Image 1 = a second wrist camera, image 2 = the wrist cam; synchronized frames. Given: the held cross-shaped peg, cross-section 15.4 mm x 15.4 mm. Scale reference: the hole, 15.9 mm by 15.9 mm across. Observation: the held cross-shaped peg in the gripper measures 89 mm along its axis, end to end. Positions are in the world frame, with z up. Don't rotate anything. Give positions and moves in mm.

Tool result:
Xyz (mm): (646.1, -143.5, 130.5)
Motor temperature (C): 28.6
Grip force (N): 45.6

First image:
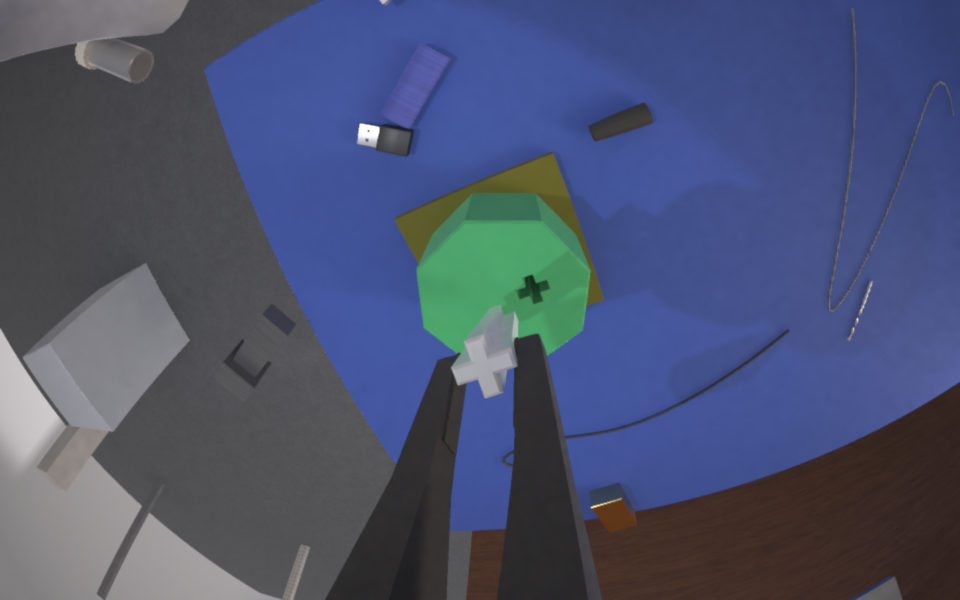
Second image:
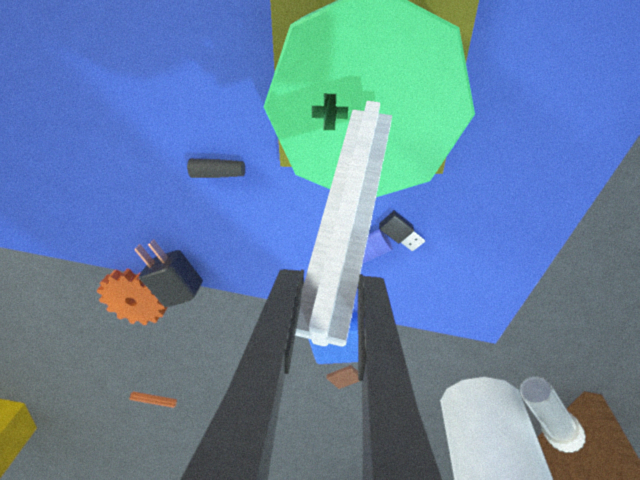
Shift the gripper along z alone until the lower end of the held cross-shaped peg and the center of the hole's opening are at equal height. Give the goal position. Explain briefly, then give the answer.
Now at (646.1, -143.5, 130.5)
Move by (0.0, 0.0, -13.2)
x: 646.1 + 0.0 = 646.1
y: -143.5 + 0.0 = -143.5
z: 130.5 - 13.2 = 117.3
Answer: (646.1, -143.5, 117.3)
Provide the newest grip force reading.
45.6 N
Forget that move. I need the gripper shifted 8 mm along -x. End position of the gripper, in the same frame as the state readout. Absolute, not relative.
(638.1, -143.5, 130.5)
